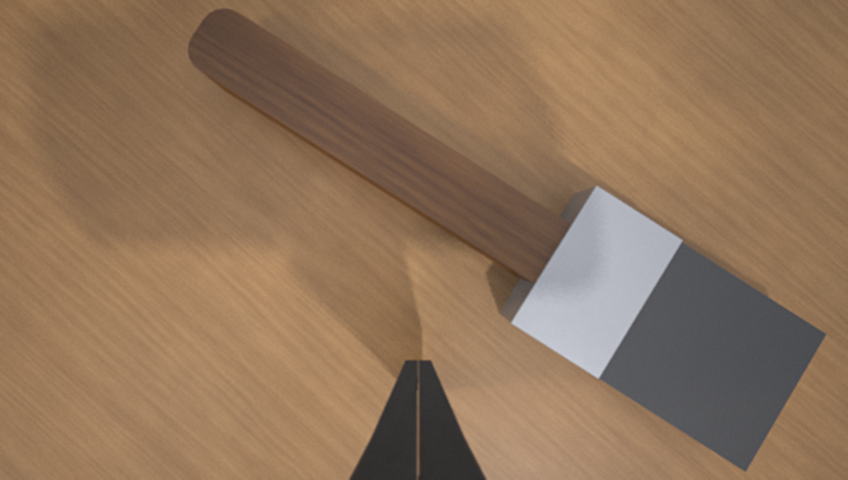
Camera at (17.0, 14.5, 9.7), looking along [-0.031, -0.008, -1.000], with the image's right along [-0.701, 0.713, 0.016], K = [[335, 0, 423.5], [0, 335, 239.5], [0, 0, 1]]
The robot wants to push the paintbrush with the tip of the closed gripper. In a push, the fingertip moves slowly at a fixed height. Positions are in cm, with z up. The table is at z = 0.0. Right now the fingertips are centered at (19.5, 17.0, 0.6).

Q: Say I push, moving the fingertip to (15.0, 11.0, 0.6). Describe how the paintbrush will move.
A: It slides, and turns clockwise by about 15° (seen from above).
